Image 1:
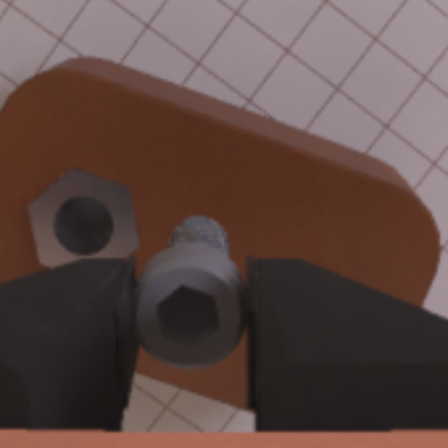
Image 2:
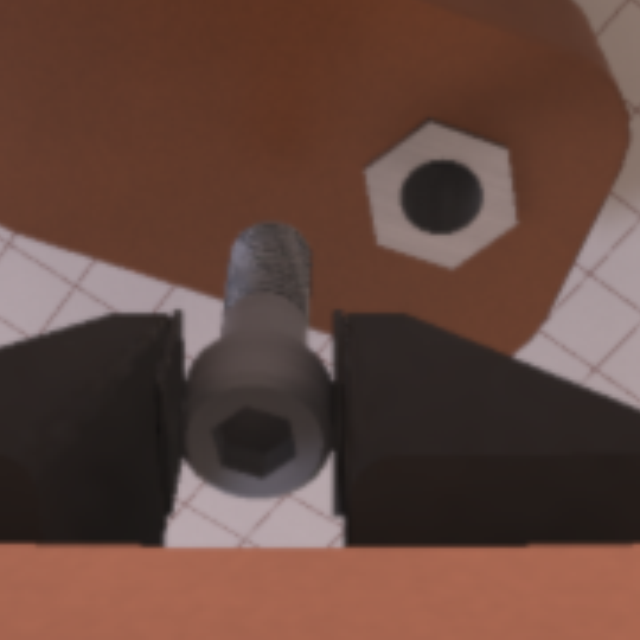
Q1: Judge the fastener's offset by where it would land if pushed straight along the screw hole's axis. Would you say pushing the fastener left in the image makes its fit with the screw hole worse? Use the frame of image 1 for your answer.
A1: No
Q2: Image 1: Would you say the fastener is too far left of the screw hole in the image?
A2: No
